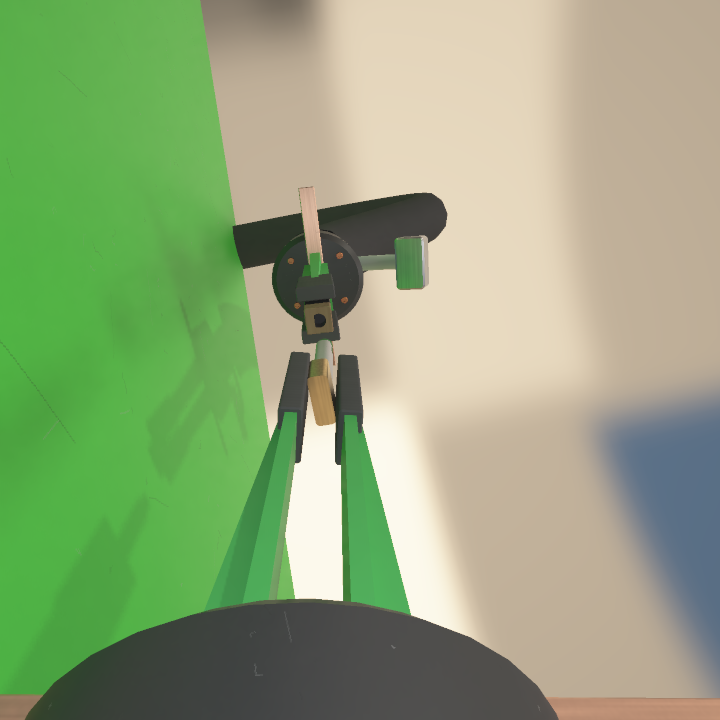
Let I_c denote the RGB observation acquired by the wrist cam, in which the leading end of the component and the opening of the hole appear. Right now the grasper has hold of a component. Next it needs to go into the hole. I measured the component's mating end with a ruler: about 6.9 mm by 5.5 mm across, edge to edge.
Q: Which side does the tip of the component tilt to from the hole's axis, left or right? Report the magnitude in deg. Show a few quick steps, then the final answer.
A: Tip at (324, 345)
50 mm back along its center line: (322, 394)
If it were straight, that would be at (328, 394)
The difference has a component of 6.4 px left
At about 2.78 px/mm, that's 6.4 / 2.78 = 2.3 mm
Its tail end leans asin(2.3 / 50) = 3° that way, so its tip points right
So: 3° right
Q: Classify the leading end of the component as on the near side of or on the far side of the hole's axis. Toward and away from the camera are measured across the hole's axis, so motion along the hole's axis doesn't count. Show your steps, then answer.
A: Tip at (324, 345), hole at (318, 320)
Gap along the axis ≈ 20.5 mm
Pushed straight in, it lands at (323, 330)
Its miss has a component of 10.4 px to the far side
Scale that way ≈ 1.93 px/mm
Offset = 10.4 / 1.93 = 5.4 mm
So: Far side
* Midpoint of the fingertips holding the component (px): (323, 376)
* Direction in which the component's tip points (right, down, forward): [-0.05, -0.38, 0.92]
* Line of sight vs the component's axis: 21°
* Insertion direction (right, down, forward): [-0.09, -0.38, 0.92]
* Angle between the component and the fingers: 0°
